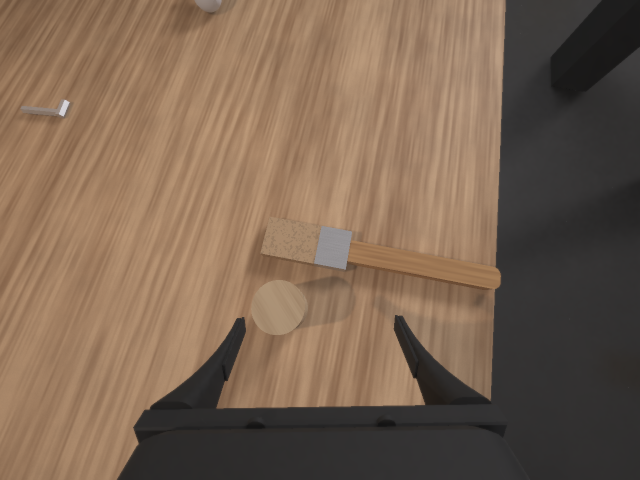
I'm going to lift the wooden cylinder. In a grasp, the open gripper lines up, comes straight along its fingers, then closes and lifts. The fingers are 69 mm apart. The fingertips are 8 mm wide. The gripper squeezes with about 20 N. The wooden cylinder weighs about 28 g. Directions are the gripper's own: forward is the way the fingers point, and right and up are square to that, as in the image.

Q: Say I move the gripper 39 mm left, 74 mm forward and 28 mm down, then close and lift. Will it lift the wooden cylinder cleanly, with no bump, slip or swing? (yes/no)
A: yes

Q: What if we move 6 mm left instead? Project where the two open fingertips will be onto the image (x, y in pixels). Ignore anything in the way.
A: (232, 324) and (381, 322)

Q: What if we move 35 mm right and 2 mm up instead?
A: (319, 319) and (469, 317)

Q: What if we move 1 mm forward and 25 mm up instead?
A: (240, 274) and (398, 272)

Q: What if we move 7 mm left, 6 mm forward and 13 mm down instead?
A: (237, 338) and (374, 336)

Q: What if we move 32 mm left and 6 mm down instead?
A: (177, 335) and (324, 333)

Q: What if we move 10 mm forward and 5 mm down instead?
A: (251, 319) and (388, 317)

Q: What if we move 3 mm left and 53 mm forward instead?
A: (260, 272) and (367, 271)

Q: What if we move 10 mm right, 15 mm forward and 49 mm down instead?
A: (278, 377) and (398, 375)
